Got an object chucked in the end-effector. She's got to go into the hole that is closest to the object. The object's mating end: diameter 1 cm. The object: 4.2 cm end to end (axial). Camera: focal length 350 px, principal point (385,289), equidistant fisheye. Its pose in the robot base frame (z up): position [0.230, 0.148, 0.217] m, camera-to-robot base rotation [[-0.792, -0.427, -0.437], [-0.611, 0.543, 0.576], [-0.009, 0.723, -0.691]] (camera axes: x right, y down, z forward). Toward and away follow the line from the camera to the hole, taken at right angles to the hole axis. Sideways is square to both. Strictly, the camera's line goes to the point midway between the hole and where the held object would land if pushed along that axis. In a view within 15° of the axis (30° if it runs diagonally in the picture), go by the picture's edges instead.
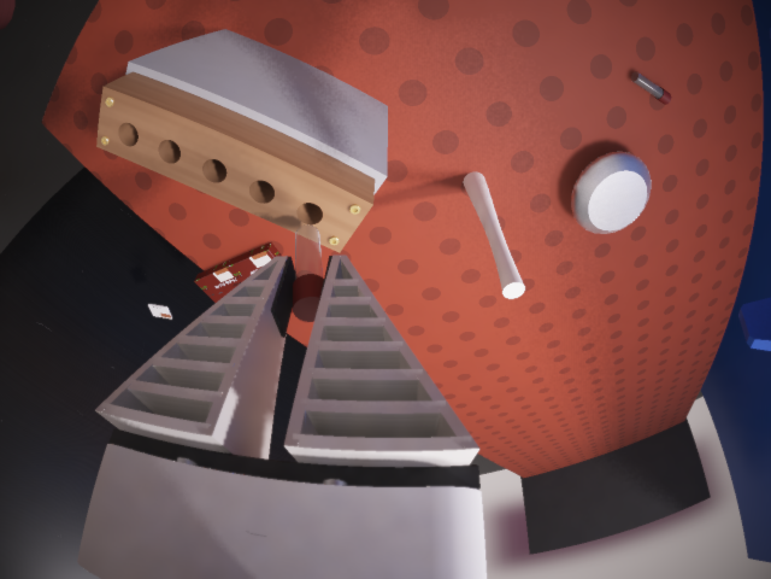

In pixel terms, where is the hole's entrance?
(309,213)
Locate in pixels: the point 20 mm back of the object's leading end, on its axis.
(308,265)
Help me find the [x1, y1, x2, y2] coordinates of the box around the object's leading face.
[296, 224, 318, 242]
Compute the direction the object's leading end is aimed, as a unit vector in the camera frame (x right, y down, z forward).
[-0.19, -0.70, 0.69]
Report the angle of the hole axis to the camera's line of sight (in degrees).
36°
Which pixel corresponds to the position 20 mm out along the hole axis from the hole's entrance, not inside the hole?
(300,243)
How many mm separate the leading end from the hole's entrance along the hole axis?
9.3 mm
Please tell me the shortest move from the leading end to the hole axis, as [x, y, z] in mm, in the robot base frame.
[2.2, -2.7, 0.0]
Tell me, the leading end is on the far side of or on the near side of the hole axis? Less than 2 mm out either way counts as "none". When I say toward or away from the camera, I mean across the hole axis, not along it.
Far side
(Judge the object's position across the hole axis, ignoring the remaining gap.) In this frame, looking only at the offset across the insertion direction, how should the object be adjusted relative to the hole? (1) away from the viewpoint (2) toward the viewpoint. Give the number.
2
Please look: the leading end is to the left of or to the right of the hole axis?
Right
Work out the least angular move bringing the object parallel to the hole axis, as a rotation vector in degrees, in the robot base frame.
[-8, 9, 0]
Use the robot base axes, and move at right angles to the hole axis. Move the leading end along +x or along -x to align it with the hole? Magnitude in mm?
+x, 2.2 mm
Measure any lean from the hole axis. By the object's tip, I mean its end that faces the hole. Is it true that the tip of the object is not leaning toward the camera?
Yes
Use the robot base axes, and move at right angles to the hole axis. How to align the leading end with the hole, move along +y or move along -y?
-y
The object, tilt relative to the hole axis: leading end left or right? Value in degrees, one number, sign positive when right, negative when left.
-11
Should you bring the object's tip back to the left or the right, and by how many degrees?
The right, 11°
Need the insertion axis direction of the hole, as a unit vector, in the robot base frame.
[0.00, 0.00, -1.00]
